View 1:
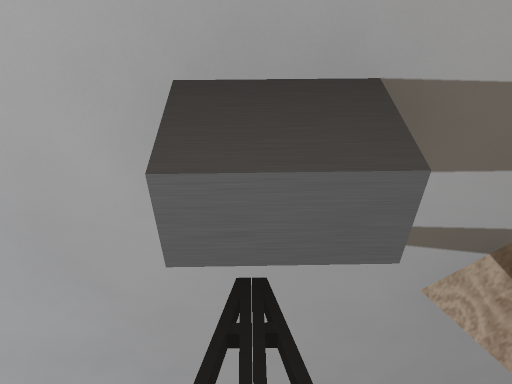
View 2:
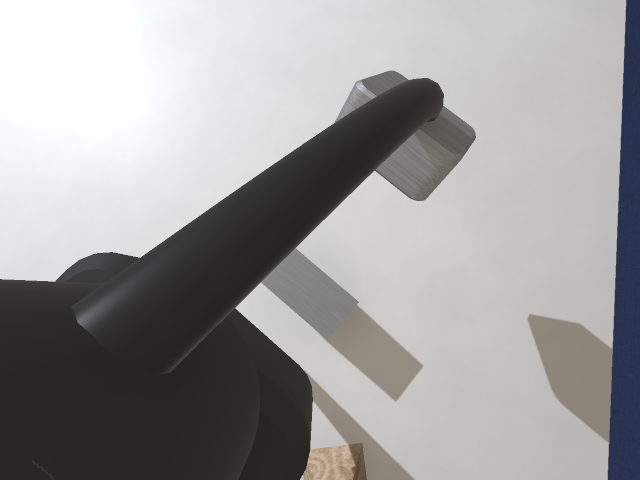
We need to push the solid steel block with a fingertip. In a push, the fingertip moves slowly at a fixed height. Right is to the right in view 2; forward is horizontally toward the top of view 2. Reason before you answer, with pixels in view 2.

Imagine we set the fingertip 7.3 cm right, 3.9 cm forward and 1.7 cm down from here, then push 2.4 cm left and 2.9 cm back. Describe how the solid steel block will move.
Center of mass: [307, 289]
Path: [365, 273] to [330, 316]
Looking along the push, its line passes 2.3 cm left of the center of mass.
Pushing on the left turns it clockwise.
Answer: It slides, and turns clockwise by about 35° (seen from above).
